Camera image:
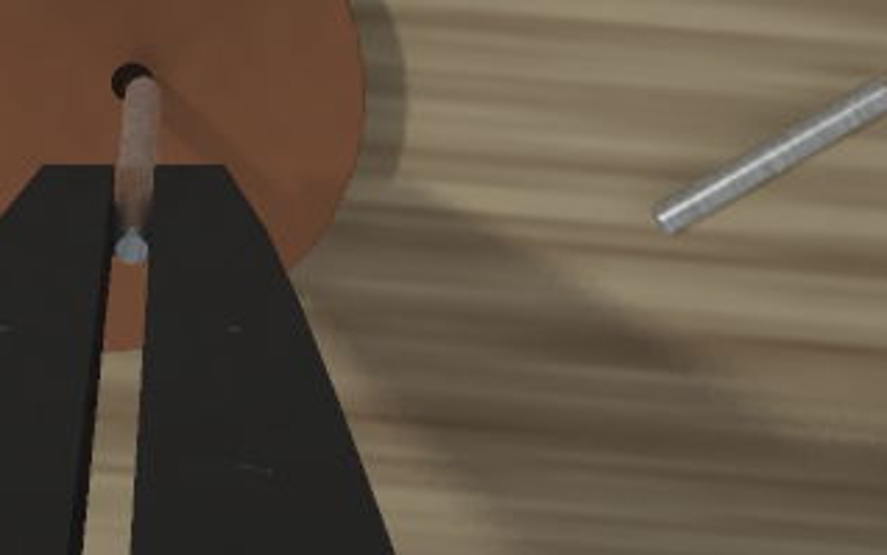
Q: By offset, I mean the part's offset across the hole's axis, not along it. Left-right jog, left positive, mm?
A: 1.5 mm
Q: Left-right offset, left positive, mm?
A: -1.5 mm
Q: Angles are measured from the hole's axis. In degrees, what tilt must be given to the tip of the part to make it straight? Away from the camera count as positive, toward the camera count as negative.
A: +3°
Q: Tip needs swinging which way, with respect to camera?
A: Away from the camera.
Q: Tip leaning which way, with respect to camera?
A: Toward the camera.
